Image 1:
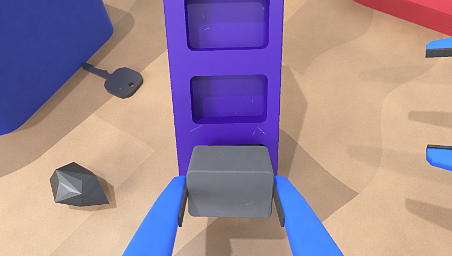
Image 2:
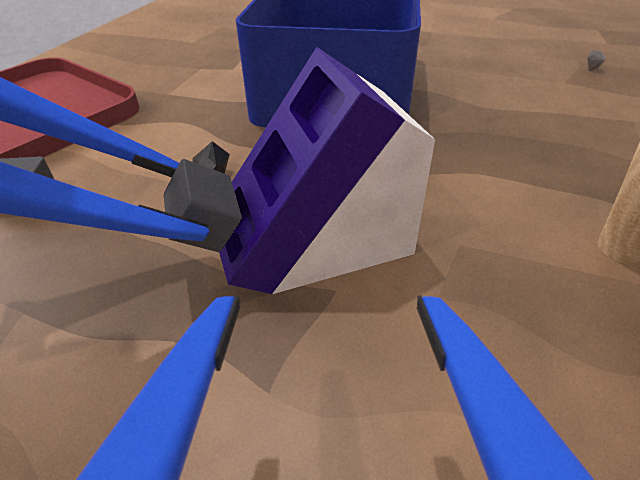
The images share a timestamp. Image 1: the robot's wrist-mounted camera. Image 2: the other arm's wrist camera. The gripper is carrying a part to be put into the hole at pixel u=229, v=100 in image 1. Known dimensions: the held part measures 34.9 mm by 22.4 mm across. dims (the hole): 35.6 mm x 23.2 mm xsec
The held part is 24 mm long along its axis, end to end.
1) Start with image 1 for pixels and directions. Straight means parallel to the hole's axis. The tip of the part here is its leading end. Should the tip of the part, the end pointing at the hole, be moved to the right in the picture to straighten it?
No

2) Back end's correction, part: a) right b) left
a

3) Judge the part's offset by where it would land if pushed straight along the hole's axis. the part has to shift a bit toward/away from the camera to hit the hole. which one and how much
toward, 30.6 mm

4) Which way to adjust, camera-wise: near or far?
Near.

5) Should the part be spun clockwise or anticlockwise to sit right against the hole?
anticlockwise
